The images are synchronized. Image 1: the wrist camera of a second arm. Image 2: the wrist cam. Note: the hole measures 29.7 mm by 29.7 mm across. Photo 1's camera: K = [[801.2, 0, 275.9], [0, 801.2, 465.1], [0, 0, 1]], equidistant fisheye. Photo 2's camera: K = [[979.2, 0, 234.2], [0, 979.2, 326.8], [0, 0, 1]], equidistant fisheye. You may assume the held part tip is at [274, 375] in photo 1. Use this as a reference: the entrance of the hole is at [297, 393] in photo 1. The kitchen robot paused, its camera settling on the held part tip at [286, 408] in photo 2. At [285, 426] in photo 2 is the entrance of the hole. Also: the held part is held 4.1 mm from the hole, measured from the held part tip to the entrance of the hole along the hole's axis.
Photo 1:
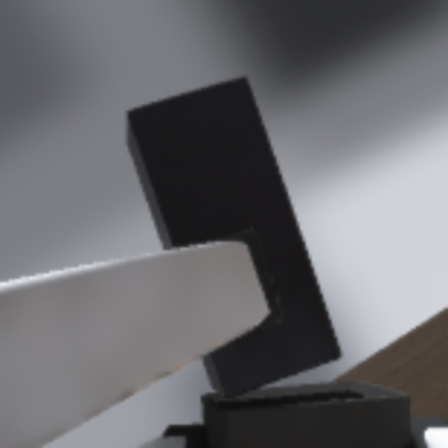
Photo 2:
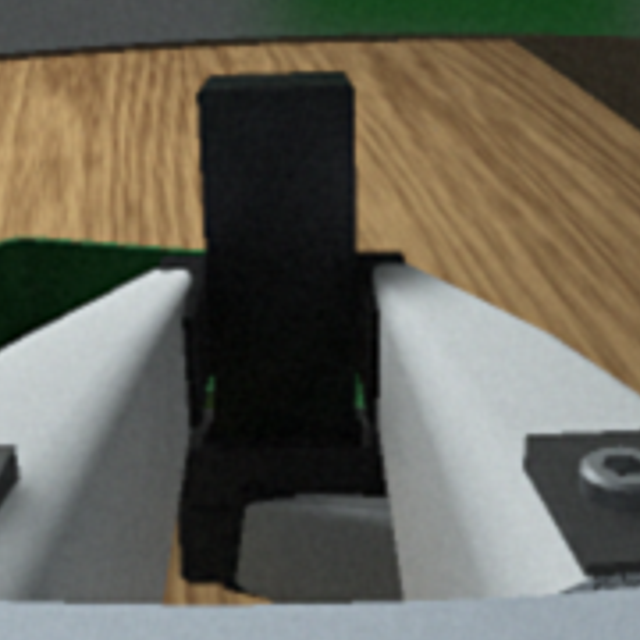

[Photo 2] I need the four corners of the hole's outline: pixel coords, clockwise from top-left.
[209, 411], [362, 410], [375, 443], [194, 444]
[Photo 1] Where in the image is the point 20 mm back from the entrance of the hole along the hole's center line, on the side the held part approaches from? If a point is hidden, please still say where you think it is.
[290, 293]
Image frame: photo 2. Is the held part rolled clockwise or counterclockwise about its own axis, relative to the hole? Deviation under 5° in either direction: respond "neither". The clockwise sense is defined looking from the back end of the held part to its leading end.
neither
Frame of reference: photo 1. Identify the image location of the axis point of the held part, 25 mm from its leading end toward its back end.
[233, 255]
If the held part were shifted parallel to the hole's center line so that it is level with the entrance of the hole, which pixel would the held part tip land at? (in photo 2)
[286, 431]
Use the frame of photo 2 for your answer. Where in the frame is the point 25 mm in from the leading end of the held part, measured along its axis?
[282, 270]
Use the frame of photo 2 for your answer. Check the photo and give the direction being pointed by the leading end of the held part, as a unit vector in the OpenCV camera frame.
[0.04, 0.94, 0.34]
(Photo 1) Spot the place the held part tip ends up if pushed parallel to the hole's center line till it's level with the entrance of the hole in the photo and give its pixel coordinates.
[275, 395]
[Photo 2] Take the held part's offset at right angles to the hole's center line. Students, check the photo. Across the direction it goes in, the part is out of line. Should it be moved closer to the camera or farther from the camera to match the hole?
Farther
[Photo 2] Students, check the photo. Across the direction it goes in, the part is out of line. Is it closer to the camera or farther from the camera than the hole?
Closer
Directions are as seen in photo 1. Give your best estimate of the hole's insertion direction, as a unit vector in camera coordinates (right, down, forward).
[0.07, 0.98, 0.19]
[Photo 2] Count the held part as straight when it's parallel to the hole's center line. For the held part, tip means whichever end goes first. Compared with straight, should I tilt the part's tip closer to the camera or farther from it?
Closer to the camera.
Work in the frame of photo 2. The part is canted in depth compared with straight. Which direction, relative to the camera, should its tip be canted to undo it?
Toward the camera
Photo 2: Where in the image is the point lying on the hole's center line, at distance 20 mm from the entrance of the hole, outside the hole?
[284, 314]
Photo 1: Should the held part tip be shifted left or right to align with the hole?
Right
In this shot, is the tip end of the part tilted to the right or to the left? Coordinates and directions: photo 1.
It's tilted to the right.
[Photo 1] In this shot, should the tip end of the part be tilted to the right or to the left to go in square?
It should be tilted to the left.
